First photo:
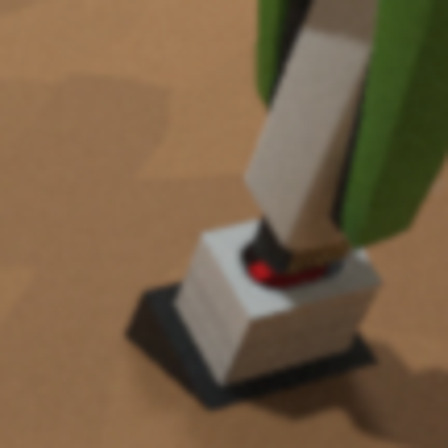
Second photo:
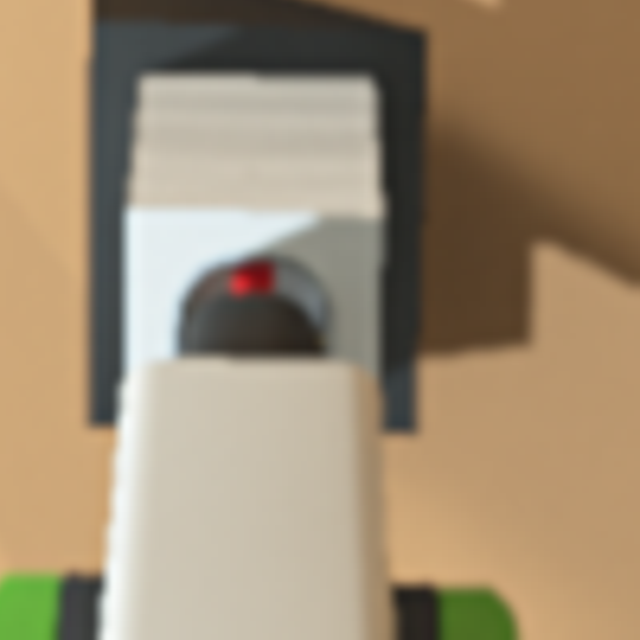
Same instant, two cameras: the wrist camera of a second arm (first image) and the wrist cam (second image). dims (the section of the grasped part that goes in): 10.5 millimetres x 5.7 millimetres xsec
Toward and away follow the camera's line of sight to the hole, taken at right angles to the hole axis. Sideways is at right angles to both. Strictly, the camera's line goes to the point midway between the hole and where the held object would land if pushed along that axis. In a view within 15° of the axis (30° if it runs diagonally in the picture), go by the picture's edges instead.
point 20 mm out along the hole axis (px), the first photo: [358, 116]
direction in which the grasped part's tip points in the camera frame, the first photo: [-0.21, 0.50, 0.84]
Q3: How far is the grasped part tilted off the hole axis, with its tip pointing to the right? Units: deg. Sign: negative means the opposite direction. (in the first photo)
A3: 0
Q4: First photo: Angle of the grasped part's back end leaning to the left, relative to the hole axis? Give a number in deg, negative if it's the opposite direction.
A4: 0
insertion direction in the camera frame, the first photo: [-0.22, 0.50, 0.84]
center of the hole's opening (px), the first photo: [293, 258]
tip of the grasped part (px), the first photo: [301, 245]
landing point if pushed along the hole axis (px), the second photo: [252, 372]
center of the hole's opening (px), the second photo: [251, 379]
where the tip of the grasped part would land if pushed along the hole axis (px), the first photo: [296, 258]
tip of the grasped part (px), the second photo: [252, 401]
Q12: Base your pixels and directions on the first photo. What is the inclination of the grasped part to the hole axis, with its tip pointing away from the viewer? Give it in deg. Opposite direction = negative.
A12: 0
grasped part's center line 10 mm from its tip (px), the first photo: [333, 177]
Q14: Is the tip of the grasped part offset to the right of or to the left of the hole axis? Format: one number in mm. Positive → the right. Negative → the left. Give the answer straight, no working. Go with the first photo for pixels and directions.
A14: +0.2
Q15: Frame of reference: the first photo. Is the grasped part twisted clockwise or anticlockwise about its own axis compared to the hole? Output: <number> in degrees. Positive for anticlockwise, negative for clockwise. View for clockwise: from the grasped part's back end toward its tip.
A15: 0
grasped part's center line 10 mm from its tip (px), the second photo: [249, 563]
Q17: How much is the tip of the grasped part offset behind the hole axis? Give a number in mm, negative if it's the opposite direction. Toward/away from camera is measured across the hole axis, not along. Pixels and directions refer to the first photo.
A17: +0.2
